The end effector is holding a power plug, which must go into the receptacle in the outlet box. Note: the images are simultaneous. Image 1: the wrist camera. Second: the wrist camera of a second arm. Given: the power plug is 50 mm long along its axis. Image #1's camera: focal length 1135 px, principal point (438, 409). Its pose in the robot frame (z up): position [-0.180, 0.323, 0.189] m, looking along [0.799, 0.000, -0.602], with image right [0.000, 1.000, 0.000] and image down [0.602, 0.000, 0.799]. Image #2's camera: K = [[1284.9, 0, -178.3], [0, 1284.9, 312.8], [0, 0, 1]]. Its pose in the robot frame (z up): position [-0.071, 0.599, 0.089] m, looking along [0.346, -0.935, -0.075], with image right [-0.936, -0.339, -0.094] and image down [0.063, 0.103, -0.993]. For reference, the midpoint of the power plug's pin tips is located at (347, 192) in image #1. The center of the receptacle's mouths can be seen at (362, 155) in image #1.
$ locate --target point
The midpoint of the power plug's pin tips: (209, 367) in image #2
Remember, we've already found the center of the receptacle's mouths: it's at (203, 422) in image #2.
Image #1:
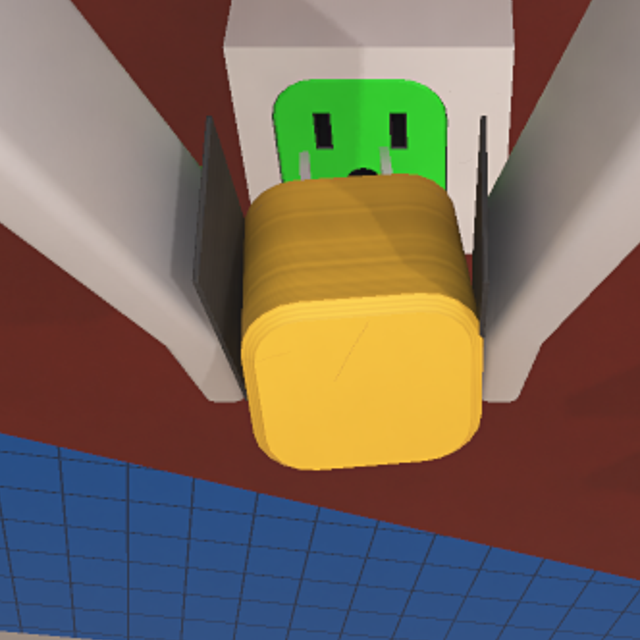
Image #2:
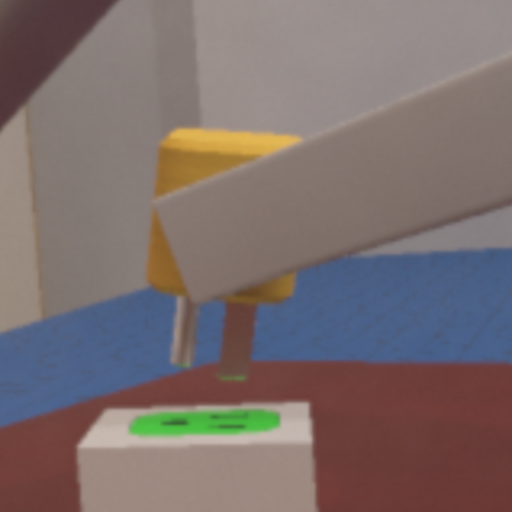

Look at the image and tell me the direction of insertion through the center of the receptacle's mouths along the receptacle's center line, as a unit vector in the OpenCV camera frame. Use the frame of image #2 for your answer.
[0.09, 0.99, 0.08]

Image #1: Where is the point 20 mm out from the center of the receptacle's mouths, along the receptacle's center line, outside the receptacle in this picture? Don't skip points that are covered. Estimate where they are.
(357, 237)

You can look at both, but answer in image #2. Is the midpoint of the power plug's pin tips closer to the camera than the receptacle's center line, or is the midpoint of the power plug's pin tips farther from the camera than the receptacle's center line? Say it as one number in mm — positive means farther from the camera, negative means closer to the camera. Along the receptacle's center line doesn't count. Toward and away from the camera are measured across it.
1.8

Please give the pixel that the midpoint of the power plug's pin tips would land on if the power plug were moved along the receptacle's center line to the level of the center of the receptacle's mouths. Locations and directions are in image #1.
(350, 146)

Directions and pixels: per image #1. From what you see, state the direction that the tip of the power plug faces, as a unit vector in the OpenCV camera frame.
[-0.11, -0.67, 0.73]

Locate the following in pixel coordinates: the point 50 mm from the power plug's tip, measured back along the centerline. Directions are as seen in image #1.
(366, 394)

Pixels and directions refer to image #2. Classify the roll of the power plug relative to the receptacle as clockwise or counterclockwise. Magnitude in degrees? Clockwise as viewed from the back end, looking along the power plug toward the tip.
0°

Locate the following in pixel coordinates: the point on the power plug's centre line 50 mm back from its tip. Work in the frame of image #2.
(235, 139)

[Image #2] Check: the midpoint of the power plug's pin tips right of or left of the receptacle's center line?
right

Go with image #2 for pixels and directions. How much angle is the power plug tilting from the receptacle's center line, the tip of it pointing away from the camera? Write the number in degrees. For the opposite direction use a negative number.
7

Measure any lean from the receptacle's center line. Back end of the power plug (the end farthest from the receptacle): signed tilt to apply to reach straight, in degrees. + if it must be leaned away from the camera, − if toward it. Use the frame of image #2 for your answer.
7°

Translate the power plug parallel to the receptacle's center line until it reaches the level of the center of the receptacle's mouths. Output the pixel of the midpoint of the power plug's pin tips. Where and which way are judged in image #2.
(213, 420)

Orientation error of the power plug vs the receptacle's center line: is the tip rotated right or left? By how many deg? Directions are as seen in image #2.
left, 10°

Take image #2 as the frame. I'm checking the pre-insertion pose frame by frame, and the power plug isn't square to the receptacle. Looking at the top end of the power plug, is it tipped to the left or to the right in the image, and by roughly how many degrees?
To the right, about 10°

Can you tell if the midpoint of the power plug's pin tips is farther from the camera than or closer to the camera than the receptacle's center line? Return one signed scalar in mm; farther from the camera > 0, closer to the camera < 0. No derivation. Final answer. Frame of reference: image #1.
-1.8

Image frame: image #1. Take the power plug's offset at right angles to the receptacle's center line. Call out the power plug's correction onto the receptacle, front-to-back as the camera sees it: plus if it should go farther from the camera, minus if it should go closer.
+1.8 mm
